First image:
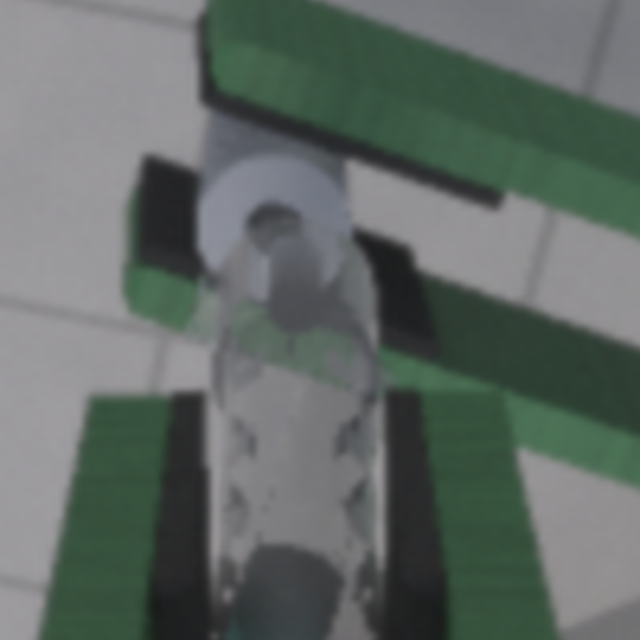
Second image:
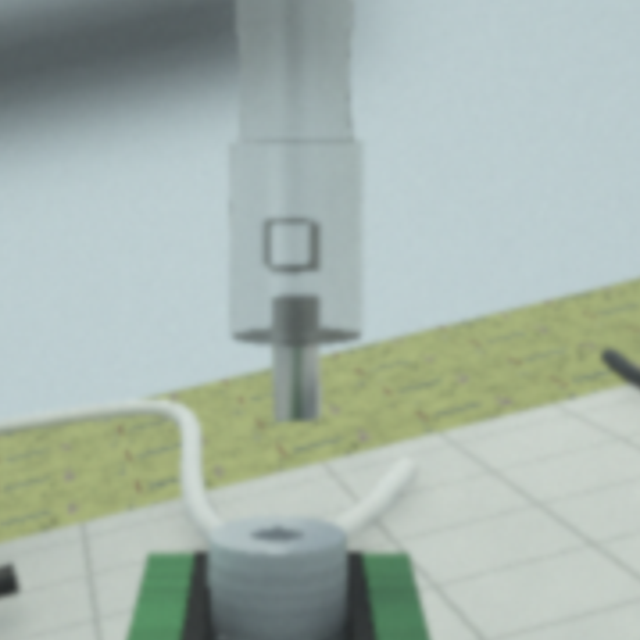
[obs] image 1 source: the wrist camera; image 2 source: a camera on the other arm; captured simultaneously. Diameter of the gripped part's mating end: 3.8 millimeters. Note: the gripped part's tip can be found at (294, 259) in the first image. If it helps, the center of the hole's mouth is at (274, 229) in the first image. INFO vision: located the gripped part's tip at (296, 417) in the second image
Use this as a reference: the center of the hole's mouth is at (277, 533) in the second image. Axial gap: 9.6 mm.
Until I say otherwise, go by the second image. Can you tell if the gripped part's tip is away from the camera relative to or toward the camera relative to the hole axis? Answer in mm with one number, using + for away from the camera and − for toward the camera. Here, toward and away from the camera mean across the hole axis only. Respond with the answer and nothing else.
-0.9
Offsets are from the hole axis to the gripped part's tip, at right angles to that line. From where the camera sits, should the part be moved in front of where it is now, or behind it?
behind
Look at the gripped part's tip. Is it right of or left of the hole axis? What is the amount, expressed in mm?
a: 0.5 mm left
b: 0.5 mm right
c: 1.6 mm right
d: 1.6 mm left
c
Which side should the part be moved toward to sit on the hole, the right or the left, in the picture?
left
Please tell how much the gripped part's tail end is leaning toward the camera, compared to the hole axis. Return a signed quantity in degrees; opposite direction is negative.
0
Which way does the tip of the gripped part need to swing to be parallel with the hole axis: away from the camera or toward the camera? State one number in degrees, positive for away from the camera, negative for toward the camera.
0
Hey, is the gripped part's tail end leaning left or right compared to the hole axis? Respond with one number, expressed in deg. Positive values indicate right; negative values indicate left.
0
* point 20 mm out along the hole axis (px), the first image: (273, 329)
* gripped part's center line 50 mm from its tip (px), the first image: (297, 593)
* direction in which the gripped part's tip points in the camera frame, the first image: [0.00, -0.27, 0.96]
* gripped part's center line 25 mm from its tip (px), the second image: (295, 90)
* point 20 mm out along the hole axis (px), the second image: (276, 284)
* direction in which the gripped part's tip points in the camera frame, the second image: [0.01, 0.98, 0.18]
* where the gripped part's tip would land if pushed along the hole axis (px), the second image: (297, 536)
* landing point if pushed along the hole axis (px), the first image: (293, 214)
